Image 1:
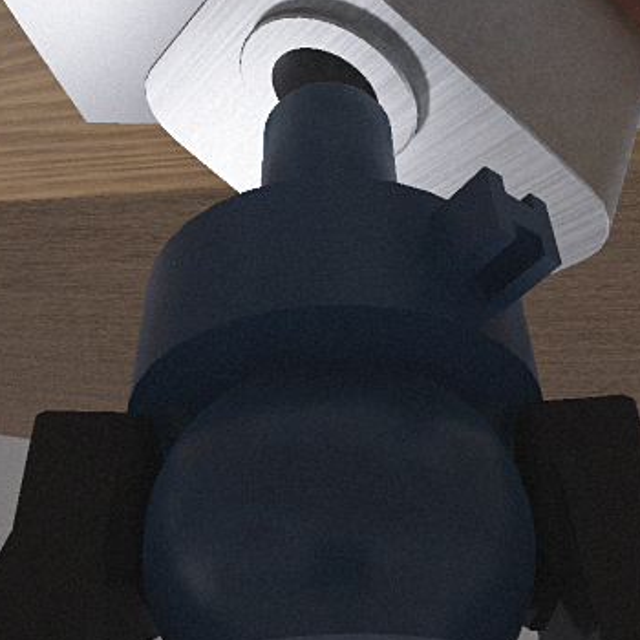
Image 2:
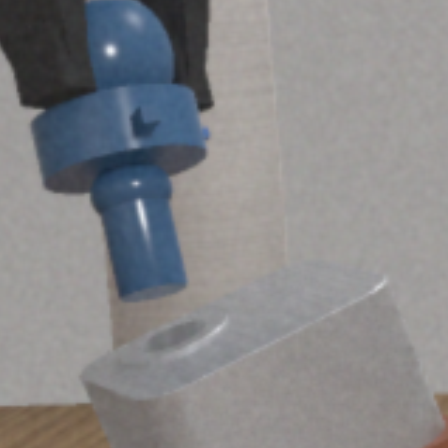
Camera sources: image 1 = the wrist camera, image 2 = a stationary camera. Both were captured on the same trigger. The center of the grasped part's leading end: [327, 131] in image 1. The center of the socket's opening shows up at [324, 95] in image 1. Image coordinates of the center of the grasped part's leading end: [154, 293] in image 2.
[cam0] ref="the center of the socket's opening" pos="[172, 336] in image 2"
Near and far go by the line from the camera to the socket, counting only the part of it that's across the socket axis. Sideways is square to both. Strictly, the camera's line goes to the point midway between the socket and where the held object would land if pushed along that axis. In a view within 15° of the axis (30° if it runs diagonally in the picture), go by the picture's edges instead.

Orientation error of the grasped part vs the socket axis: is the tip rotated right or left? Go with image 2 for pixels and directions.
left
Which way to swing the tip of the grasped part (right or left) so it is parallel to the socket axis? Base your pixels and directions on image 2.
right
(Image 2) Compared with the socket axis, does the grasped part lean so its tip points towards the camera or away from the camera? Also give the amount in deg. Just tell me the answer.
towards, 24 degrees
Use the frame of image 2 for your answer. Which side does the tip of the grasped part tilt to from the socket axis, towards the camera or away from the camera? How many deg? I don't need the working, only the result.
towards, 24 degrees
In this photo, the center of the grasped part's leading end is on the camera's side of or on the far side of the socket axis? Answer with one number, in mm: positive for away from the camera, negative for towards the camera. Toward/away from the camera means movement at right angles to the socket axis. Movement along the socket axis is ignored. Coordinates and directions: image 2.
6.0
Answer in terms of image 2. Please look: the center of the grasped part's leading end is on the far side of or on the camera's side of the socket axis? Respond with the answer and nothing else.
far side
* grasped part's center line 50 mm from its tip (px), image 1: [337, 504]
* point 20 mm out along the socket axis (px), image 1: [255, 200]
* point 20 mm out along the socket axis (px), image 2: [138, 255]
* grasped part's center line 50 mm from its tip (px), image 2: [106, 81]
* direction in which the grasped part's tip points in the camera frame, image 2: [0.24, 0.96, -0.13]
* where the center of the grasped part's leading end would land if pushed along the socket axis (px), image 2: [169, 330]
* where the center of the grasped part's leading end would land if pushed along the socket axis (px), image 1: [357, 84]
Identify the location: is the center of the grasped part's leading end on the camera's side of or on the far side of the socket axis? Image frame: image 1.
camera's side
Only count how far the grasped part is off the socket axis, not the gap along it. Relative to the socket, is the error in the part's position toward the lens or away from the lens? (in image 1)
Toward the lens
